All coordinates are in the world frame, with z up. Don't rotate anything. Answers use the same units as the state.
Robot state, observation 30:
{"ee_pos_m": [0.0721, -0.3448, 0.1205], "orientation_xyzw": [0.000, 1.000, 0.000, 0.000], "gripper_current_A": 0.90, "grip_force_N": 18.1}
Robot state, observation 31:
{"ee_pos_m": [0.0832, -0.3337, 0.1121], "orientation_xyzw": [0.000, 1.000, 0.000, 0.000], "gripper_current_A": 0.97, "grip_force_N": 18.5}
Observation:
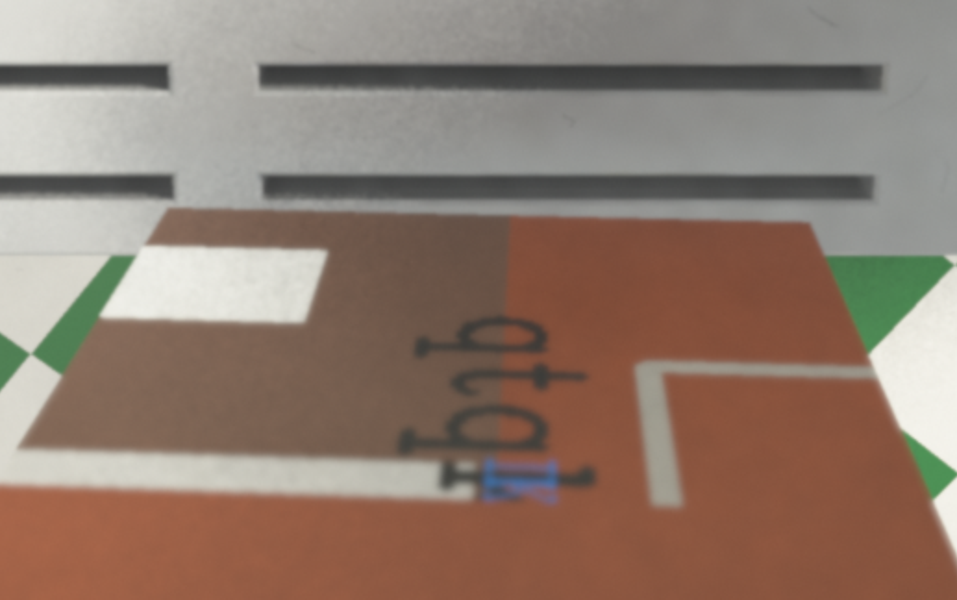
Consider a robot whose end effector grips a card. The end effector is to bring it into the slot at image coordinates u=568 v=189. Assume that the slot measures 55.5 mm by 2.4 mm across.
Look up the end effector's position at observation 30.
[0.0721, -0.3448, 0.1205]

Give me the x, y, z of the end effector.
[0.0832, -0.3337, 0.1121]
